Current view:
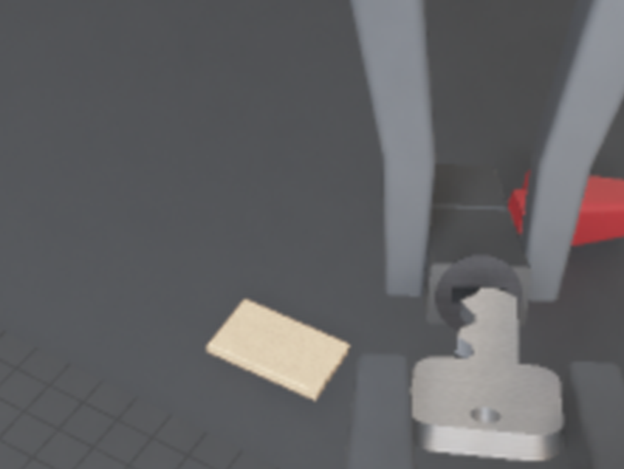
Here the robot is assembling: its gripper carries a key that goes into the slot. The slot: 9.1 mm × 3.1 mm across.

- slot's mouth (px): (478, 295)
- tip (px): (488, 296)
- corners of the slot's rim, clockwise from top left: (452, 286), (506, 288), (504, 305), (450, 303)
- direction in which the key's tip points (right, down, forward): [0.16, -0.43, 0.89]
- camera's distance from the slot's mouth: 20.4 cm
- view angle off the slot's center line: 24 degrees
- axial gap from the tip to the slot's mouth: 9.7 mm
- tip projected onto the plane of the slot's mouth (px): (482, 272)
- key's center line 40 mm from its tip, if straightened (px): (521, 420)

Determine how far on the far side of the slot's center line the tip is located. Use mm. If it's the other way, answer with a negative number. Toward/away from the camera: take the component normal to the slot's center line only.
-3.9

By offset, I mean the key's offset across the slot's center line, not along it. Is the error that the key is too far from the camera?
No

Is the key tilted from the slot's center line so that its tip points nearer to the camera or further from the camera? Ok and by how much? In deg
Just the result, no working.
further, 2 degrees

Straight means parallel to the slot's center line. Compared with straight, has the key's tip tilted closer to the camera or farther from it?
Farther from the camera.

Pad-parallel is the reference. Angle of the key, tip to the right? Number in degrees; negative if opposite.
7

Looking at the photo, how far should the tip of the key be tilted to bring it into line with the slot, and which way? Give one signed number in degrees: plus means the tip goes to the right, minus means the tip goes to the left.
-7°

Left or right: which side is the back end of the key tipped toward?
Left
